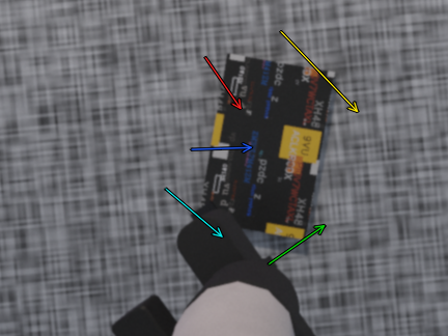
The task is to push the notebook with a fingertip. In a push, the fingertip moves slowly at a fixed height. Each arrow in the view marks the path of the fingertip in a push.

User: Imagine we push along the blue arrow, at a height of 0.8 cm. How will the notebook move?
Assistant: It slides along with almost no turn.
